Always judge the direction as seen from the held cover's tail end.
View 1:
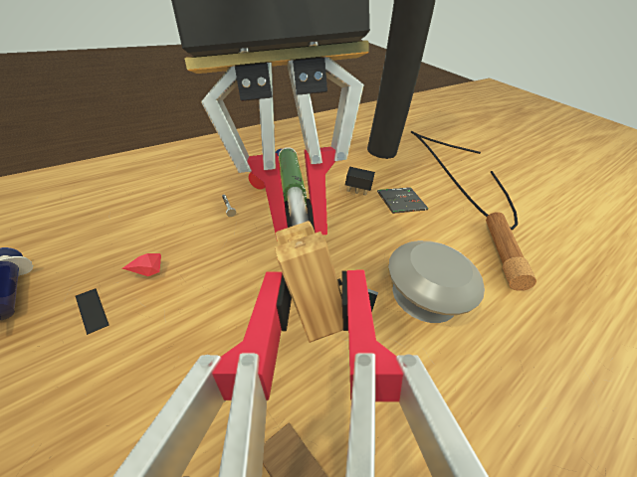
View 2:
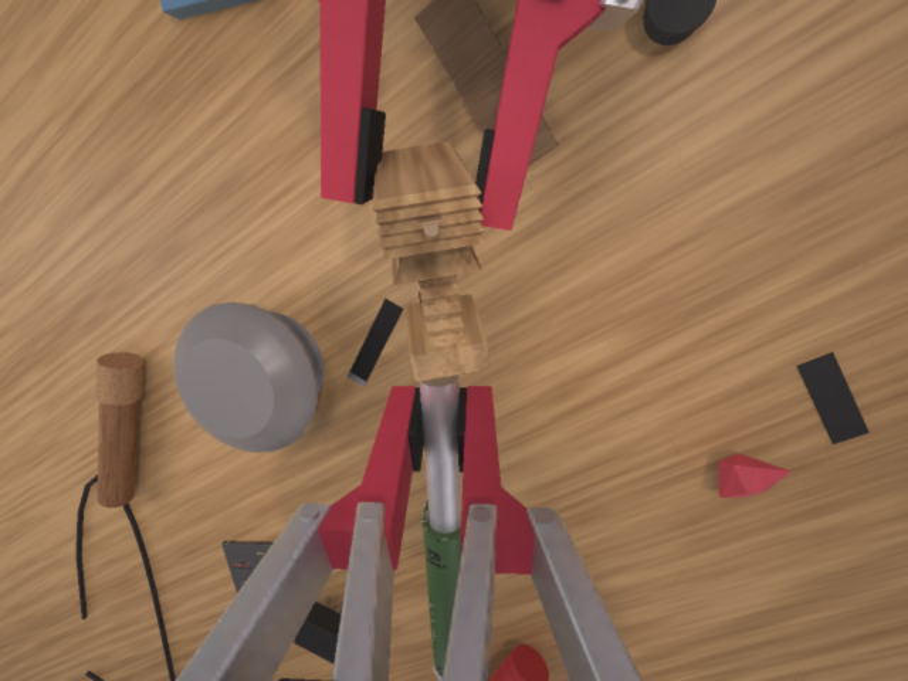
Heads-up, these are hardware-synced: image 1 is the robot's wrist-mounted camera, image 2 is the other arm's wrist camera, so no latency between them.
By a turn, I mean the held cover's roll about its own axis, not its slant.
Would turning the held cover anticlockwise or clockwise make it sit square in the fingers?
clockwise
